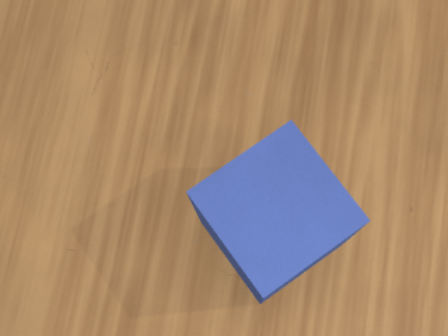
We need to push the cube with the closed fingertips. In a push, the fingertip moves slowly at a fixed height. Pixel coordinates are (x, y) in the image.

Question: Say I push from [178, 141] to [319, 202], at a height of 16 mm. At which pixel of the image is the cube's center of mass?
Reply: [274, 221]

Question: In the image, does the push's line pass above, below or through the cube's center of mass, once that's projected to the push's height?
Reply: Above it

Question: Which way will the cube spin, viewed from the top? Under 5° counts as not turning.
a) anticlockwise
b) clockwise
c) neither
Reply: b
